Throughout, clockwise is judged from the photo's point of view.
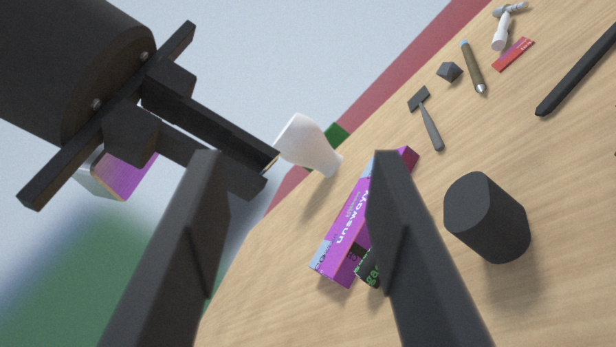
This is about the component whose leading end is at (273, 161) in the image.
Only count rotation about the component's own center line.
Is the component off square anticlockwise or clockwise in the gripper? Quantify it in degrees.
clockwise, 16°

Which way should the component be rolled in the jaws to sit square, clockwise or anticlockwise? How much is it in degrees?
anticlockwise, 16°
